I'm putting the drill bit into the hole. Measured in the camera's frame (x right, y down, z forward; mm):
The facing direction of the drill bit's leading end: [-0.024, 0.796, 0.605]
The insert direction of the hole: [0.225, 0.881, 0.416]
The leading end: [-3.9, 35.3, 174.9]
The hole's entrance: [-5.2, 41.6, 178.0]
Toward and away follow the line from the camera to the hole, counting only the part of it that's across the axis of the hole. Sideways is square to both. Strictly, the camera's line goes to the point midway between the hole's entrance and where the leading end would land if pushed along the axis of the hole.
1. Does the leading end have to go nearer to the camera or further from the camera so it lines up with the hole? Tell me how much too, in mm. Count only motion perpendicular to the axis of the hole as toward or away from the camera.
0.7 mm further
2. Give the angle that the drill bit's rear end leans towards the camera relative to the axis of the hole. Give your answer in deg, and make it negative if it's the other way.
15
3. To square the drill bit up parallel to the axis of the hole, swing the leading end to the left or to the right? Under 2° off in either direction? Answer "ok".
right
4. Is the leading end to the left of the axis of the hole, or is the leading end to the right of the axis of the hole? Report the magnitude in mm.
2.8 mm right
